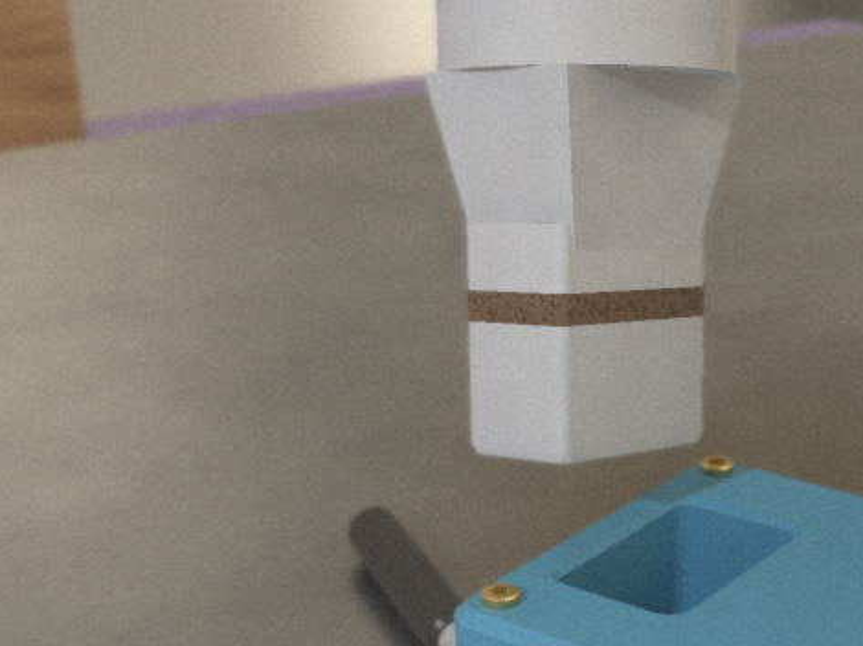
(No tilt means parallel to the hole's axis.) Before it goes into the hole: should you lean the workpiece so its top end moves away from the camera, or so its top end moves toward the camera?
toward

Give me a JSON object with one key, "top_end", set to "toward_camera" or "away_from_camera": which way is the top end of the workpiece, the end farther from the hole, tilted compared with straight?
{"top_end": "away_from_camera"}

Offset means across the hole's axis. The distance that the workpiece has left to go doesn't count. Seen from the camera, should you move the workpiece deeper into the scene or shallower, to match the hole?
Shallower

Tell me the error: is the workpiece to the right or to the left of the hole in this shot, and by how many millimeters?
To the left, 11.8 millimeters
